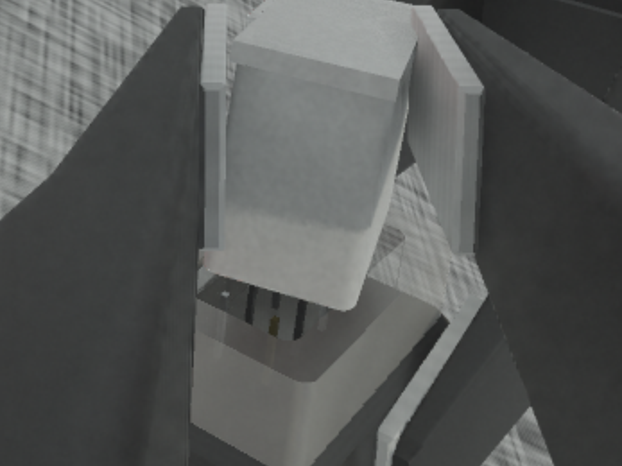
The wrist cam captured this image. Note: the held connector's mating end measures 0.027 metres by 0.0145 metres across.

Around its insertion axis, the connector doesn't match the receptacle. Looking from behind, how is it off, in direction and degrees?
Counter-clockwise by 17°
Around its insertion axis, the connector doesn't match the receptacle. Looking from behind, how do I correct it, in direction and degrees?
Clockwise by 17°
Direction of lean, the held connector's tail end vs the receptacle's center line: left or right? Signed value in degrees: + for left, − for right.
-2
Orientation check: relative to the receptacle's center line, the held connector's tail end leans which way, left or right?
right
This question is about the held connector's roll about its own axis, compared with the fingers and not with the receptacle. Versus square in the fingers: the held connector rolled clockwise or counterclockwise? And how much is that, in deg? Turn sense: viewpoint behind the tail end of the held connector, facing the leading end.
15° clockwise
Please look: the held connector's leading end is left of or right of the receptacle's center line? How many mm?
0.5 mm right
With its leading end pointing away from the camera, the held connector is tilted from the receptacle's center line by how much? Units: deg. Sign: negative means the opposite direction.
-5
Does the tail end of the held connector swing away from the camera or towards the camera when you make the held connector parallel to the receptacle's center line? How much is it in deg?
5° towards
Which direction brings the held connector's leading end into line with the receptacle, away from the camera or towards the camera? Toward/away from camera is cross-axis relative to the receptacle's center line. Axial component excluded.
away
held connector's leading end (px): (303, 233)
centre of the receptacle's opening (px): (295, 257)
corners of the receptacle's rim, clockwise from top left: (166, 283), (297, 188), (409, 234), (292, 345)
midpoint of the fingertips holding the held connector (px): (317, 72)
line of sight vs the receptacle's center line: 59°
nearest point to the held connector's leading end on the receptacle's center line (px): (302, 205)
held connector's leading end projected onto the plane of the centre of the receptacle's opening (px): (296, 287)
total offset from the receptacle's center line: 5.6 mm
